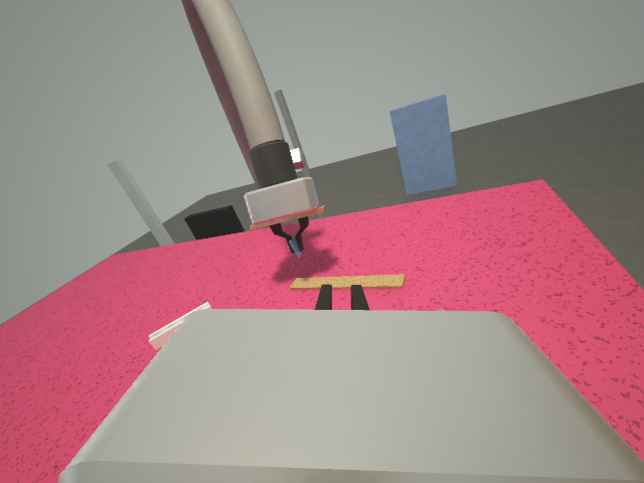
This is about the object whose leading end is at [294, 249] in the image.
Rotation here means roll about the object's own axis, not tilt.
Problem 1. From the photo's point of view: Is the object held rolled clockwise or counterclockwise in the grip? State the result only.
counterclockwise

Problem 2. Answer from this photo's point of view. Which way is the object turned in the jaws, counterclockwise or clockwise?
counterclockwise

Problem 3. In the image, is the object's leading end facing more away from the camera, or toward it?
toward
